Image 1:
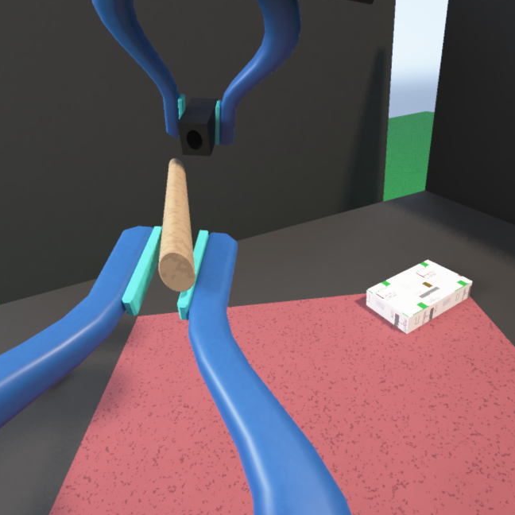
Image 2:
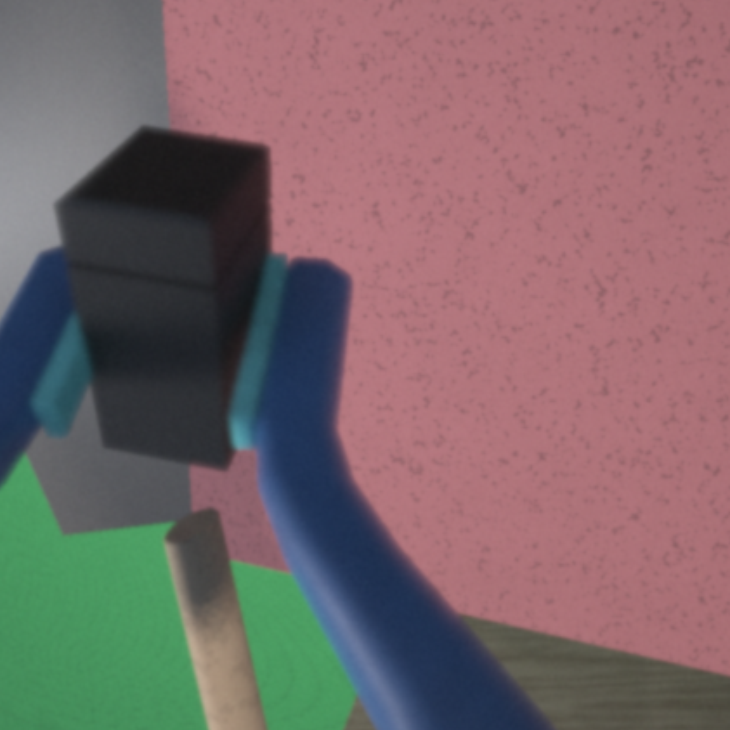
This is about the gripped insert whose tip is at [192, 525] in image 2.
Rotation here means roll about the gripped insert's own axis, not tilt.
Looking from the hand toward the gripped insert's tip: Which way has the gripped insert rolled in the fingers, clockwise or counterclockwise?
counterclockwise
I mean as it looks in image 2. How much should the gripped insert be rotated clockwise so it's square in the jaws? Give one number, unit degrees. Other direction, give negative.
-19.8
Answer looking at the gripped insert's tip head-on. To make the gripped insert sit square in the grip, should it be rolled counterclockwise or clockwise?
counterclockwise
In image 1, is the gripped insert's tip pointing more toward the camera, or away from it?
away
